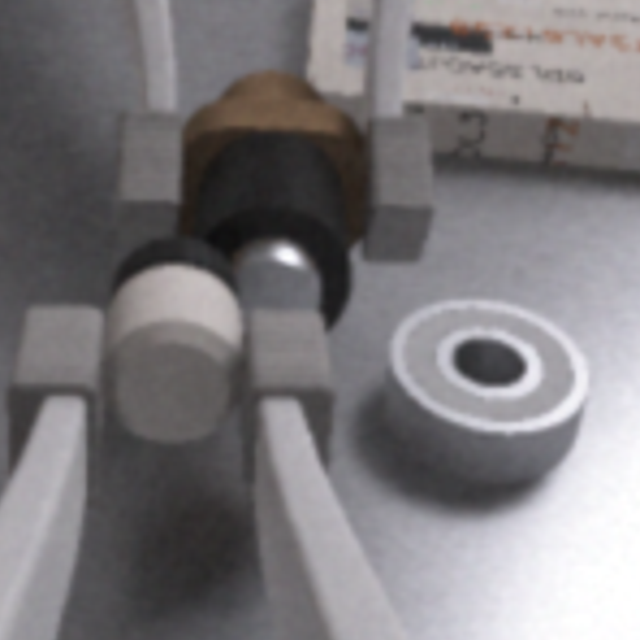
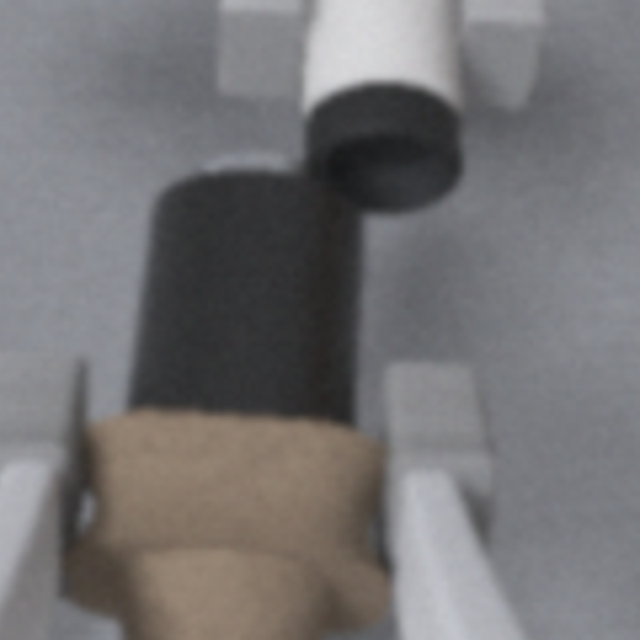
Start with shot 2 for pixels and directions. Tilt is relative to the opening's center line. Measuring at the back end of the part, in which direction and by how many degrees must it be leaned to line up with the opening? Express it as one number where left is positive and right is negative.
-3°
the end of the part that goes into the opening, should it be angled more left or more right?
left
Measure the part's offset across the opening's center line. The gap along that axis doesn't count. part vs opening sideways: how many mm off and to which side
13 mm, left
